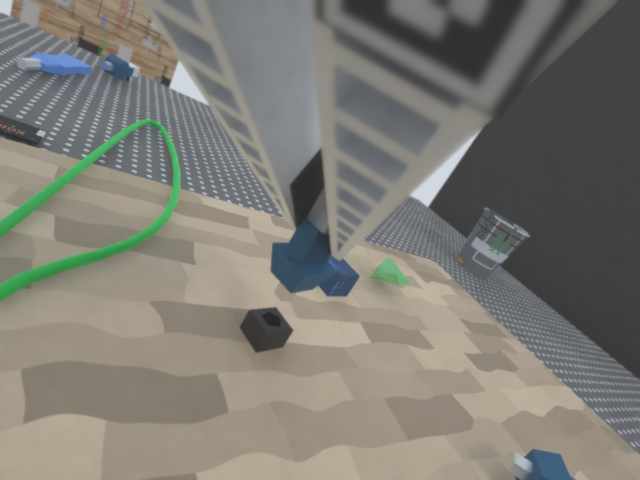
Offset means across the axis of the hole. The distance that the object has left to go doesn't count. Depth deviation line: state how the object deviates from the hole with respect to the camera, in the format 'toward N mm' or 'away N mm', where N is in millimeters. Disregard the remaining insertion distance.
toward 1.1 mm

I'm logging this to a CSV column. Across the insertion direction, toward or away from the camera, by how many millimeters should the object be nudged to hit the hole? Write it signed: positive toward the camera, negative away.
-1.1

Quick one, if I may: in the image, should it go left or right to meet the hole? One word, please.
right

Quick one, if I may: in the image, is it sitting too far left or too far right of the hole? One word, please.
left

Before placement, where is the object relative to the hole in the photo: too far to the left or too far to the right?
It's too far to the left.
